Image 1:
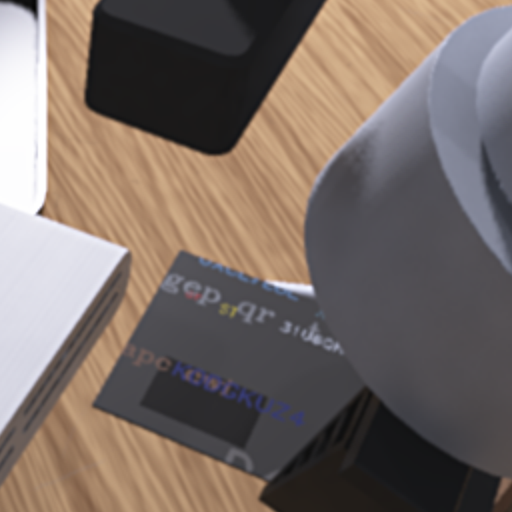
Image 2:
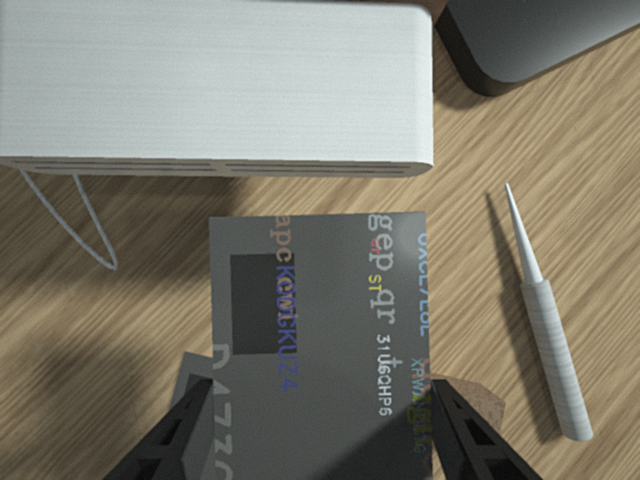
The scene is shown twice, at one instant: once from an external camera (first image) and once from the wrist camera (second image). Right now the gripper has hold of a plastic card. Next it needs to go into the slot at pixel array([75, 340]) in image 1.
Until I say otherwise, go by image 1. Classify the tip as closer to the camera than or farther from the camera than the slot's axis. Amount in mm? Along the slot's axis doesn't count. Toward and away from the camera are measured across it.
13 mm closer
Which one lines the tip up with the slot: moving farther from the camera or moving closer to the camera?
Farther
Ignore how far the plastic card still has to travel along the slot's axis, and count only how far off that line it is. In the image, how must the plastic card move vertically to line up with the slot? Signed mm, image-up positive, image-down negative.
-9 mm
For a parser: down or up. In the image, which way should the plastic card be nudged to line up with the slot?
down
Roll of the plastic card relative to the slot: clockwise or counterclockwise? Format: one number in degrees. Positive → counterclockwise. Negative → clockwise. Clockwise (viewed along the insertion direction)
+3
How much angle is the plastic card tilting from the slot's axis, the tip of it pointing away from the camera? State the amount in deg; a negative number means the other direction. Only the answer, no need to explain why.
-3
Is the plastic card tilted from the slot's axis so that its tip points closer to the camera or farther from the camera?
Closer
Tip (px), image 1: (137, 323)
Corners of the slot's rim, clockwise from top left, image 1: (121, 270), (120, 275), (24, 417), (24, 411)
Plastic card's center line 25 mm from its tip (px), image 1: (237, 364)
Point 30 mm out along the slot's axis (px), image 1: (186, 385)
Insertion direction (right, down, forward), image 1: [-0.87, -0.33, 0.38]
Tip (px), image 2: (317, 214)
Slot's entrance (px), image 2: (319, 166)
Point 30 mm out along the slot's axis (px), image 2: (319, 266)
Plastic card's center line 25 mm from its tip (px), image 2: (320, 314)
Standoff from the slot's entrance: 16 mm
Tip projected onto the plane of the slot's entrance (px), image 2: (317, 150)
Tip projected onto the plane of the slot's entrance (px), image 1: (76, 299)
